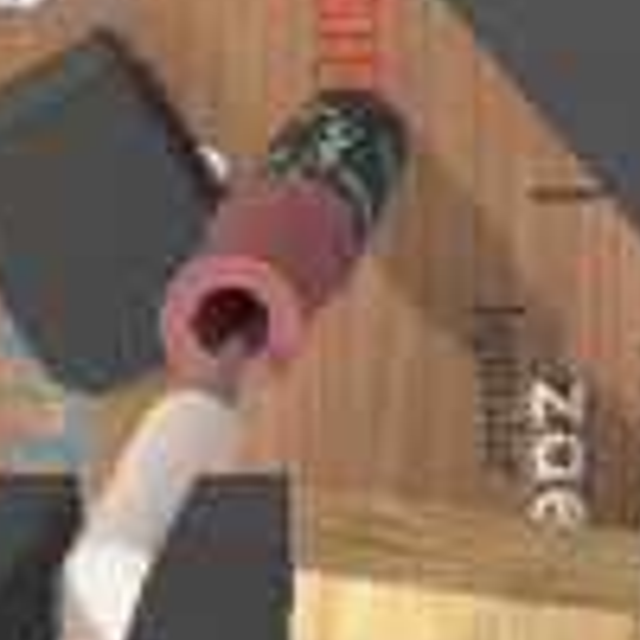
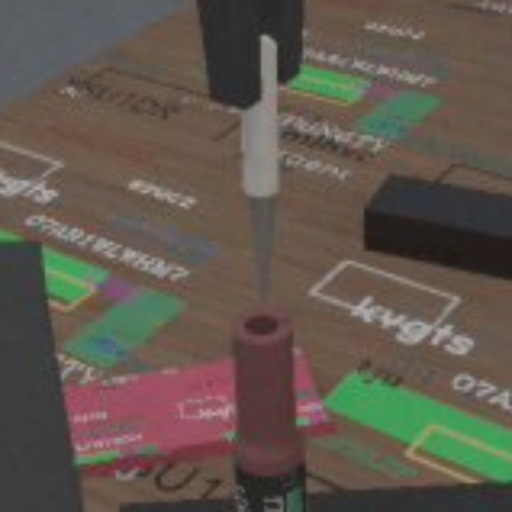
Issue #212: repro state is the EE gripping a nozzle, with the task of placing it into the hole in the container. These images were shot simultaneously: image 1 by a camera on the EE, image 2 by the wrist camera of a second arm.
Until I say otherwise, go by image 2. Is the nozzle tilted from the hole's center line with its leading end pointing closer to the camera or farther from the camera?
closer
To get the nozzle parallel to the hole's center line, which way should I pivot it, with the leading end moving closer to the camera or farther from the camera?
farther
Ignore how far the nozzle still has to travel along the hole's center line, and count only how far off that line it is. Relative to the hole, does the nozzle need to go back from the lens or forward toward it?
Forward toward the lens, 1.3 mm.
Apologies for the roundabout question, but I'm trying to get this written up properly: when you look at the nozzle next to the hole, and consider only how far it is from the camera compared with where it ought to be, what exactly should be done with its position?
Move it closer to the camera
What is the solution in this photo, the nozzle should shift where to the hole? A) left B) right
A
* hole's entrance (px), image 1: (231, 324)
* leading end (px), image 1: (237, 341)
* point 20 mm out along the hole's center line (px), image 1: (194, 380)
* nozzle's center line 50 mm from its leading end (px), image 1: (150, 520)
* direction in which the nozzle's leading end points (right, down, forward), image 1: [-0.04, -0.23, 0.97]
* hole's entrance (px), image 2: (261, 325)
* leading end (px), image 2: (264, 300)
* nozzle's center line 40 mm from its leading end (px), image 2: (260, 149)
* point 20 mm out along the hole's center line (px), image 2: (257, 254)
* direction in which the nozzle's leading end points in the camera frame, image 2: [0.06, 0.91, 0.41]
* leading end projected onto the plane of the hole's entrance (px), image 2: (265, 322)
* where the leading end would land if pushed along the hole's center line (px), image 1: (247, 325)
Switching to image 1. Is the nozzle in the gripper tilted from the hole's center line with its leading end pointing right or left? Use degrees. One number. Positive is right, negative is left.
-2
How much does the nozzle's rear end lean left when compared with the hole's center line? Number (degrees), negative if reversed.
-2
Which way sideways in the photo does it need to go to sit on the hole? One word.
left
